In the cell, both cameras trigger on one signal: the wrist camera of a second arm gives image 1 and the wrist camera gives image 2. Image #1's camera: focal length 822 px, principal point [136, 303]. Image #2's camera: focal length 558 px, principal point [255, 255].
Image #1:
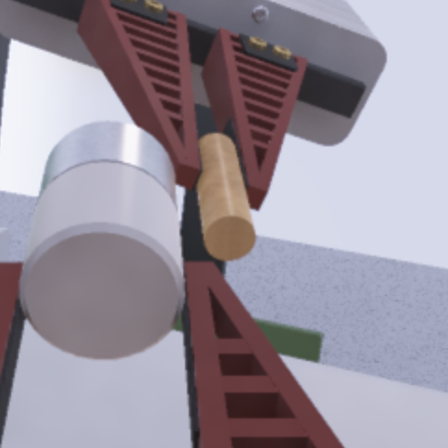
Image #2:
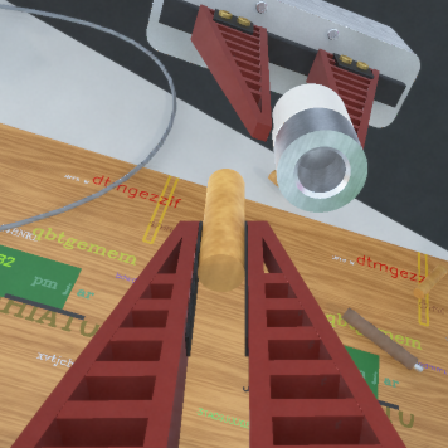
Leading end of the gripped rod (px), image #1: [230, 238]
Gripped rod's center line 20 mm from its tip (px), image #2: [223, 225]
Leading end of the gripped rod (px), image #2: [226, 185]
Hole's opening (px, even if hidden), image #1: [109, 183]
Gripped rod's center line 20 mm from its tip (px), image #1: [221, 190]
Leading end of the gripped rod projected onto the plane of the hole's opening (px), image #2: [226, 185]
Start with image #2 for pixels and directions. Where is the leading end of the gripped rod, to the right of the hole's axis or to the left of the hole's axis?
Left
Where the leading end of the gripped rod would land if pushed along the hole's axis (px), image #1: [230, 239]
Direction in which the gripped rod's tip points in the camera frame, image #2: [-0.02, -0.57, 0.82]
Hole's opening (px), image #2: [322, 173]
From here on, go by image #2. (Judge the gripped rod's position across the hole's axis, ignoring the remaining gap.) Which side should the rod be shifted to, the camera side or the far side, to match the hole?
The camera side, 1 mm.
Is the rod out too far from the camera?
Yes
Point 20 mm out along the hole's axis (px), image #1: [111, 139]
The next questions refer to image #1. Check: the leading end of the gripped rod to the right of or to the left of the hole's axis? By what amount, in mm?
21 mm right
